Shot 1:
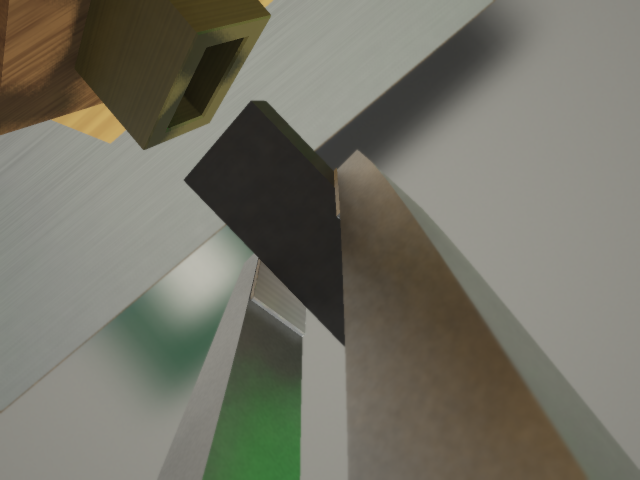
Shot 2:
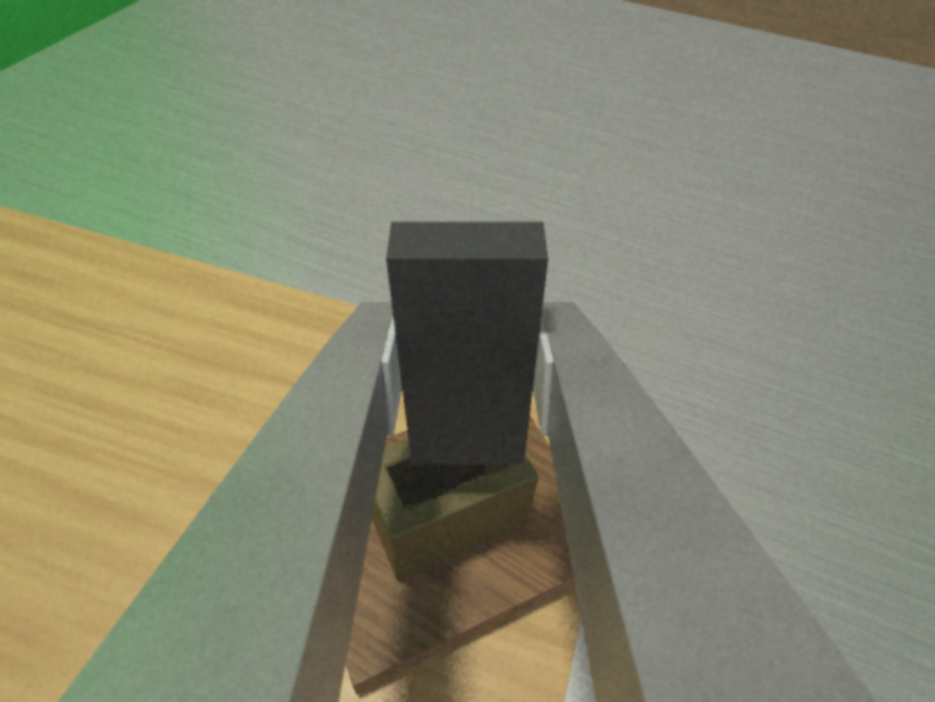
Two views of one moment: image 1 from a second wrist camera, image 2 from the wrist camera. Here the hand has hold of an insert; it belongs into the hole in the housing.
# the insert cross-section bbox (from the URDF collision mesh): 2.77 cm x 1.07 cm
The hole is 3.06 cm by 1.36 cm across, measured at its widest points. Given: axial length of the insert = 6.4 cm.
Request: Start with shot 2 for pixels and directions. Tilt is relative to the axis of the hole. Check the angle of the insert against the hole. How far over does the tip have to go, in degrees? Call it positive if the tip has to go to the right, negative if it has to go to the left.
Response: -2.8°

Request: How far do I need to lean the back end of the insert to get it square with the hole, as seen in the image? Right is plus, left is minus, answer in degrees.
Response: 2.8°

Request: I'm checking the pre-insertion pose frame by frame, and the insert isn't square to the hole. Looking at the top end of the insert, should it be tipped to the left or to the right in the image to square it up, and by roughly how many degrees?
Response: To the right, about 2.8°

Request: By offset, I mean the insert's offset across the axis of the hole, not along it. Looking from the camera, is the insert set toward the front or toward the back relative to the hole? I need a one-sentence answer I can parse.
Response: It is set toward the front.

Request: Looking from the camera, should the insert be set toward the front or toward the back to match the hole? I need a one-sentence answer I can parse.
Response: It should be set toward the back.

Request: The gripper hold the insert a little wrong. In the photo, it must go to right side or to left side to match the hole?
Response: Left side

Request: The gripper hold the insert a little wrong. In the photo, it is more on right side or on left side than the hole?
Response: Right side

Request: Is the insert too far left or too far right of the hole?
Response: right

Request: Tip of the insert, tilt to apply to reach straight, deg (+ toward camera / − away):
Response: -3.0°

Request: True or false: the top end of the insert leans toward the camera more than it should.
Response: False

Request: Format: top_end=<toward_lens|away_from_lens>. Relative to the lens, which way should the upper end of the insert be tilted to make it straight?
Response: top_end=toward_lens

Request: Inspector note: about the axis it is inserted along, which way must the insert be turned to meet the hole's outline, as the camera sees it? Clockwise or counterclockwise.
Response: counterclockwise
